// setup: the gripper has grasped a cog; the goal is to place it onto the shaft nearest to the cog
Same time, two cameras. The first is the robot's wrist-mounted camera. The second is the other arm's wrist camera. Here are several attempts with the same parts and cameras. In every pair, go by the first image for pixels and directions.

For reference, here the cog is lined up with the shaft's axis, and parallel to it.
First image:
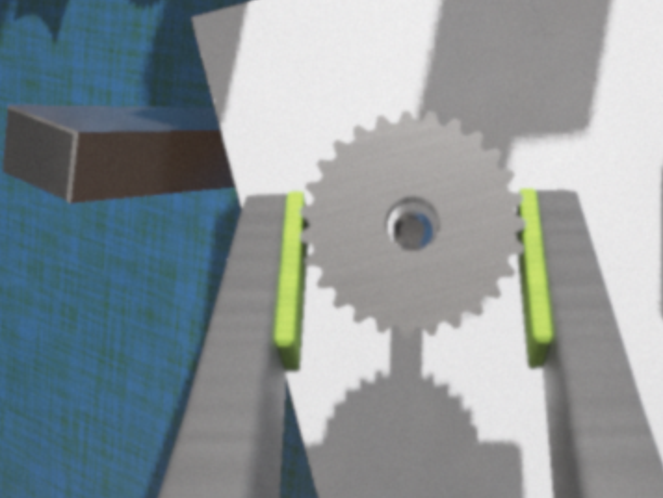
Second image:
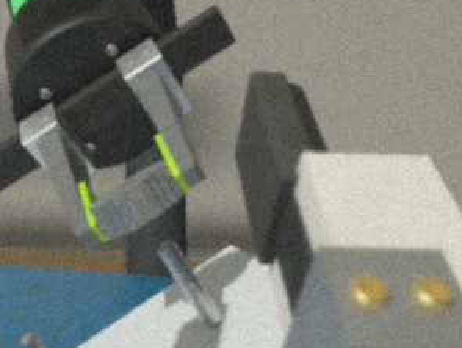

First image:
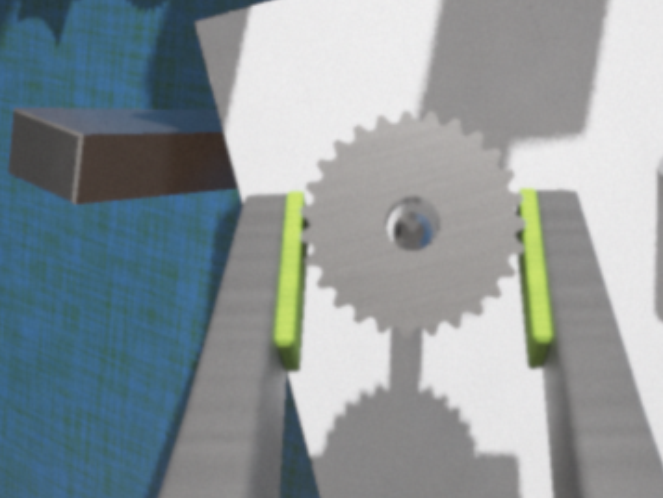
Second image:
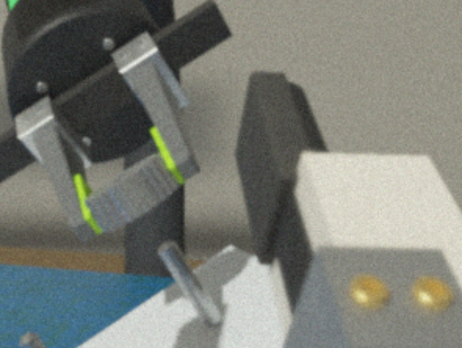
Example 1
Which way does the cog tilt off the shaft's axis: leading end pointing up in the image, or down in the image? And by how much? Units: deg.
0°

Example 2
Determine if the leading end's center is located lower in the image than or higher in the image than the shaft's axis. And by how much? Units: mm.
0.0 mm

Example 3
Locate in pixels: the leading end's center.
(412, 227)

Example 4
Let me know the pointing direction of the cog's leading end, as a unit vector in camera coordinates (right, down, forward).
[-0.01, 0.03, 1.00]

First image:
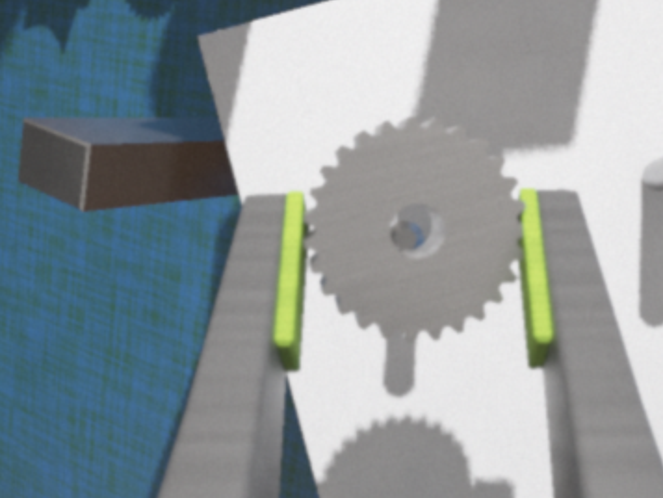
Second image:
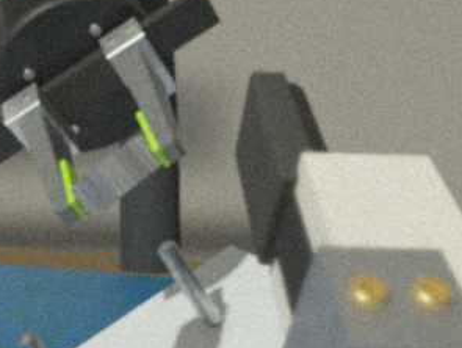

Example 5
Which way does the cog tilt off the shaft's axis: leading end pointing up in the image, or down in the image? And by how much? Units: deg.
up, 6°

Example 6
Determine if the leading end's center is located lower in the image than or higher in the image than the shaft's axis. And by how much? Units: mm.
higher, 1.5 mm

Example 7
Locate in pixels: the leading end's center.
(407, 225)

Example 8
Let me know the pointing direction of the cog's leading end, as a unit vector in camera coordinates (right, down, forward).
[-0.13, -0.07, 0.99]

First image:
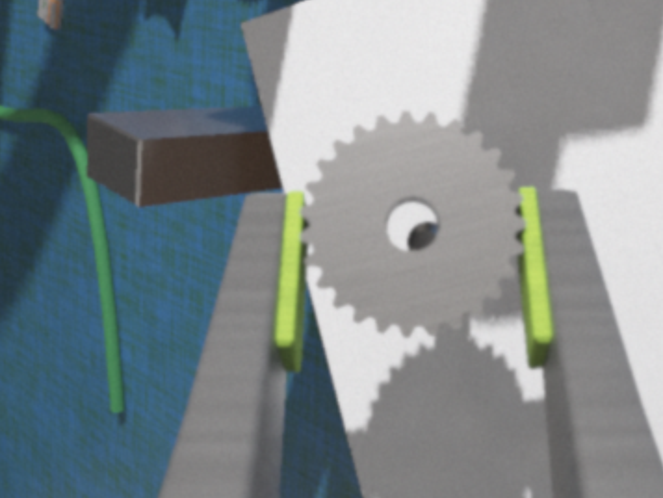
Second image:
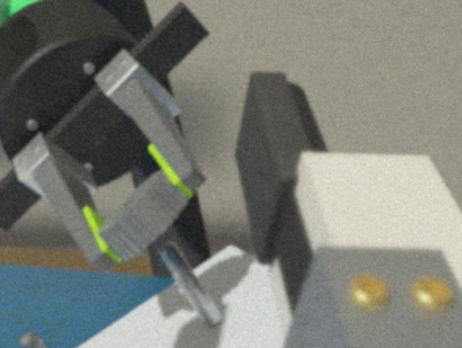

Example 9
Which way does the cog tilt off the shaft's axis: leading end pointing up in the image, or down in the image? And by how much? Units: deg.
down, 2°

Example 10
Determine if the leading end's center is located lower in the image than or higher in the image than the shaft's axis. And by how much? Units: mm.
higher, 2.3 mm

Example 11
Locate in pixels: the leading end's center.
(412, 227)

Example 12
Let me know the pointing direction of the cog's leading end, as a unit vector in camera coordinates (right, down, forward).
[0.00, 0.03, 1.00]
